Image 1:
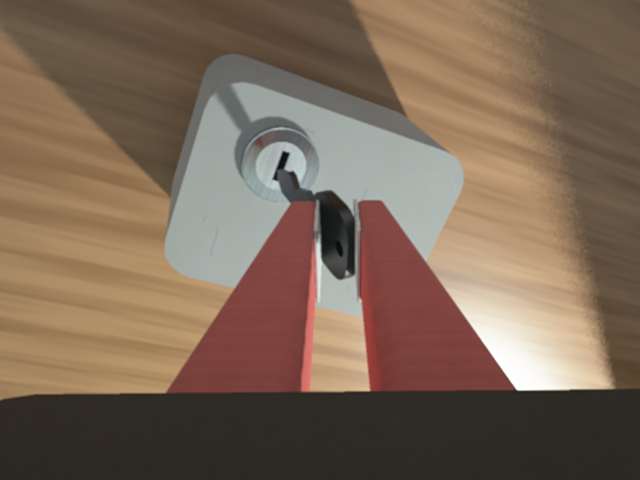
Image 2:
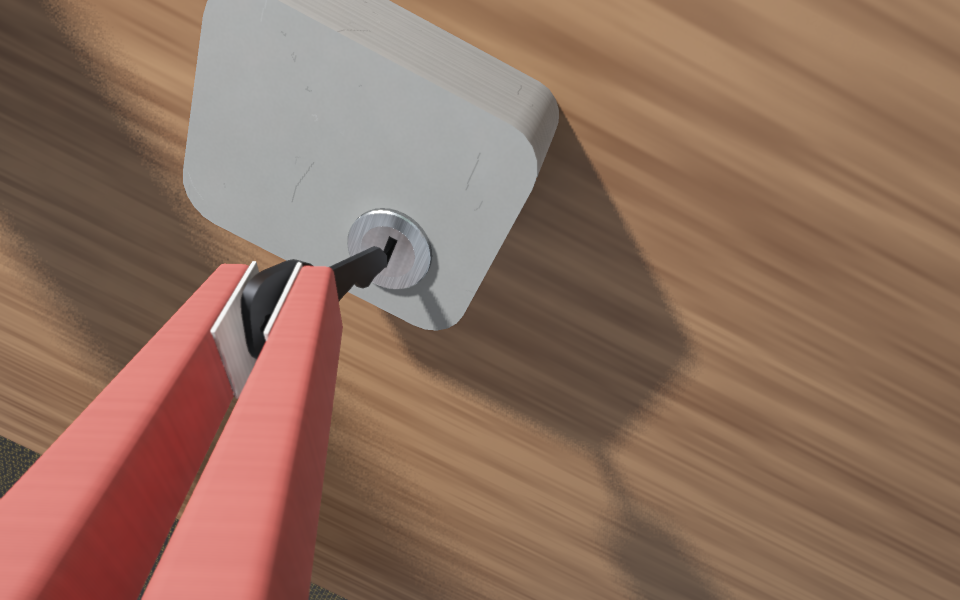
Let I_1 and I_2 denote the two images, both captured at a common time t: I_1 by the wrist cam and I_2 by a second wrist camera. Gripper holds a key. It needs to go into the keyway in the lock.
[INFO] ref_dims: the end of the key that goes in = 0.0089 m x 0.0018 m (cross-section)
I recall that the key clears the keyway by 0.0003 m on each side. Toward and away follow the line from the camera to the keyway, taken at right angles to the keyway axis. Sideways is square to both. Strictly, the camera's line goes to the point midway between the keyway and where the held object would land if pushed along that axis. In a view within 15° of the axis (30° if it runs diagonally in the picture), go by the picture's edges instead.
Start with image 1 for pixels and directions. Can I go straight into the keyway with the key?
Not yet. Tilt the key's rear end 12° left and 11° to the near side, pivoting on its tip. Turn it 22° clockwise, as seen from its rear end. Move the key 0.9 mm right. Then push it straight in.
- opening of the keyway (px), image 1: (281, 166)
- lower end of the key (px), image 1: (280, 173)
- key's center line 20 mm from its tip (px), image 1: (308, 206)
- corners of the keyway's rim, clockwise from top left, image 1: (282, 150), (290, 152), (279, 182), (271, 179)
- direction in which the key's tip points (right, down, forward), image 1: [-0.42, -0.51, 0.75]
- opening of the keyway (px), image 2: (387, 252)
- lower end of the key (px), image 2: (384, 259)
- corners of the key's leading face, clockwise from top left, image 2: (381, 254), (387, 255), (387, 265), (381, 263)
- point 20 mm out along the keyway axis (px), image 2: (357, 290)
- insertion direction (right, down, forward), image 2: [0.22, -0.52, 0.83]
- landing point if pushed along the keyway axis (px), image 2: (390, 251)
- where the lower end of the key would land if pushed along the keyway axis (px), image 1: (278, 167)
